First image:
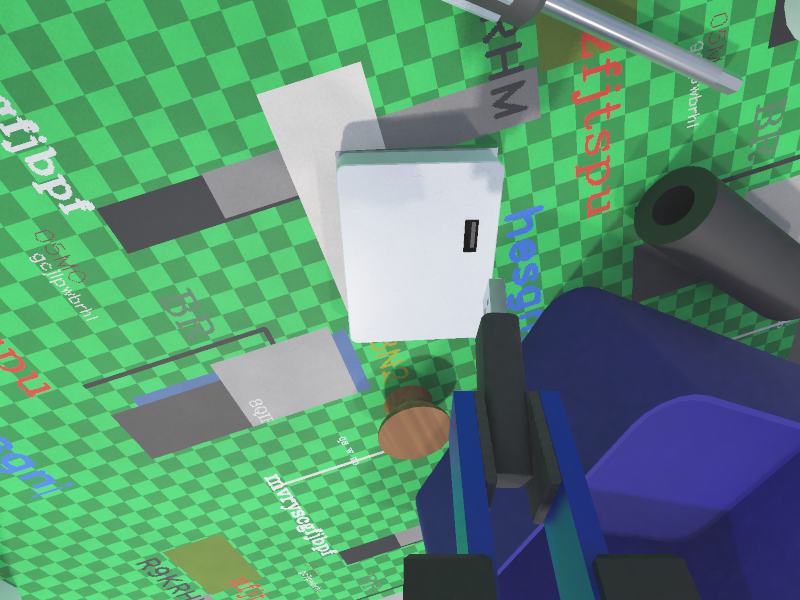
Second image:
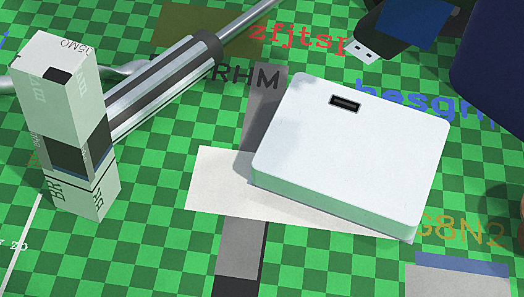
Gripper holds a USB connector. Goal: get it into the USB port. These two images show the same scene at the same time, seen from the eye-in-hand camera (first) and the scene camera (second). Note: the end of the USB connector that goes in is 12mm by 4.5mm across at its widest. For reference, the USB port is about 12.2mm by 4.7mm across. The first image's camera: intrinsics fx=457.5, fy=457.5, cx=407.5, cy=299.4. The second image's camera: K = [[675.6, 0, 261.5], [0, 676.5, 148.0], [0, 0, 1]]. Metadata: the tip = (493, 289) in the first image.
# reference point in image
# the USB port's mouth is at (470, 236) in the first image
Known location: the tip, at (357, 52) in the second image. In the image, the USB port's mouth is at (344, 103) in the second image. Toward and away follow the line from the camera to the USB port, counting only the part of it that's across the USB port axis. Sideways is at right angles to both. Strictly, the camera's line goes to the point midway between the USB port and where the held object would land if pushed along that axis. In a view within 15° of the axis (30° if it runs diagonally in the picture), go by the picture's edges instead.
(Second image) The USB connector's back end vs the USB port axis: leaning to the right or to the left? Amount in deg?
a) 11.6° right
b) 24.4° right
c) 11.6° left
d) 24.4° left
b
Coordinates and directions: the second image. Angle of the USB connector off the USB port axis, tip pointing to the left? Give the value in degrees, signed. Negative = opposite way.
24.4
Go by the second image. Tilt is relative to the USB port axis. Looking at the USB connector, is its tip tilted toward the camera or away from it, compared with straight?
away
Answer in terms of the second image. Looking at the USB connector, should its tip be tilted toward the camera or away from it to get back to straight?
toward
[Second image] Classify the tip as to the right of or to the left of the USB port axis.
right
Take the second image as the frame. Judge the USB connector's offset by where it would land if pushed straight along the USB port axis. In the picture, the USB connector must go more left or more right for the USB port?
More left
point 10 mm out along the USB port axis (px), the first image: (476, 249)
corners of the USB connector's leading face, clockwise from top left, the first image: (488, 277), (505, 278), (497, 301), (482, 300)
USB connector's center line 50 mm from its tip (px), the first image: (505, 477)
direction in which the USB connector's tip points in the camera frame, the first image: [0.04, -0.85, 0.52]
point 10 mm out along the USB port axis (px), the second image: (347, 89)
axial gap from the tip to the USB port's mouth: 34 mm
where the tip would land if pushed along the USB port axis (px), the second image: (346, 104)
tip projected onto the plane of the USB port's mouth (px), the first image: (470, 238)
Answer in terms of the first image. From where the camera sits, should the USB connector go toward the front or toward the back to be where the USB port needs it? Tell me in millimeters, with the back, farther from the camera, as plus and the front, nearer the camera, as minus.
-1 mm
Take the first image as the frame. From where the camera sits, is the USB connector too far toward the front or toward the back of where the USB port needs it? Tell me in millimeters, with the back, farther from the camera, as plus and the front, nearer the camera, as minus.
+1 mm
